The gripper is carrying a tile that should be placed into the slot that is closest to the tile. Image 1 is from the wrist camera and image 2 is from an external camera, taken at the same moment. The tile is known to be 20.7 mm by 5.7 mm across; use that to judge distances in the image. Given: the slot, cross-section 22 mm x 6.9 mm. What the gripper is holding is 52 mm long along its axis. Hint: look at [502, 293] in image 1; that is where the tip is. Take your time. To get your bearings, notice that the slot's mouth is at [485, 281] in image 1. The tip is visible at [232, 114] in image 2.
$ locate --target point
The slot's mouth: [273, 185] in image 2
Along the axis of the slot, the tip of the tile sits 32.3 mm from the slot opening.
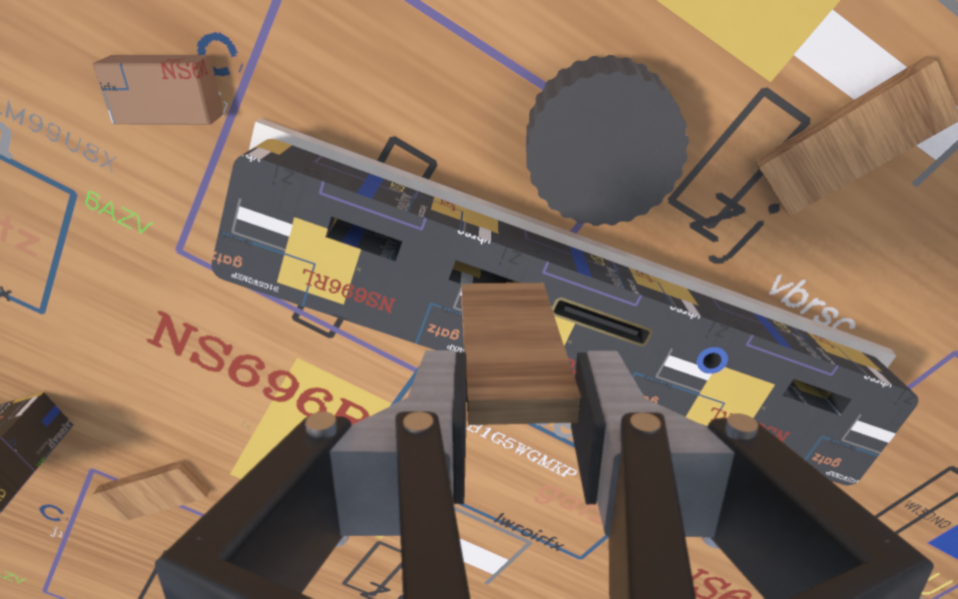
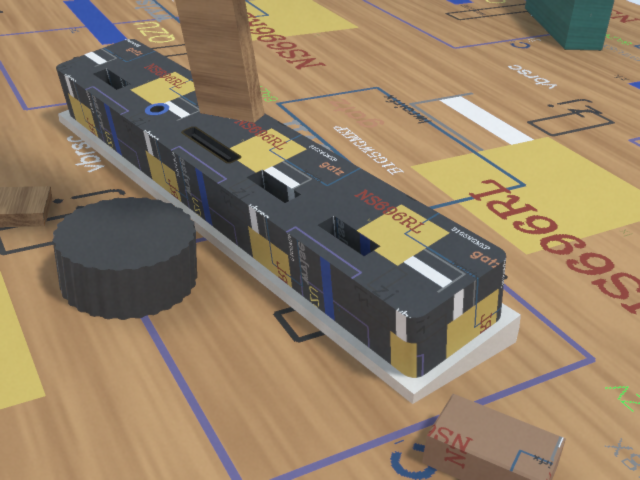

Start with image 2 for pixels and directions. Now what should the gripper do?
Tilt the tile's back end 3.1° nearer to the camera, pivoting on its tip. Turn it 20.1° clockwise, as seen from its back end. Shift the tile 9.8 mm to the right and 5.7 mm further from the camera. Then guide it straight in.
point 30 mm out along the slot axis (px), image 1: [485, 326]
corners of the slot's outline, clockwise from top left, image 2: [246, 177], [262, 169], [301, 194], [284, 203]
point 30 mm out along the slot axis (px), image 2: [262, 107]
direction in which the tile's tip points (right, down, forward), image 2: [0.11, 0.81, 0.58]
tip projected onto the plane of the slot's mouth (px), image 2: [245, 199]
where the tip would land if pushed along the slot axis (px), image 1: [500, 249]
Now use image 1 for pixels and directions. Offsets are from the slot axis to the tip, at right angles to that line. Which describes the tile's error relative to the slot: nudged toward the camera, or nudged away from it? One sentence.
It's nudged toward the camera.
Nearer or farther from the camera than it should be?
nearer
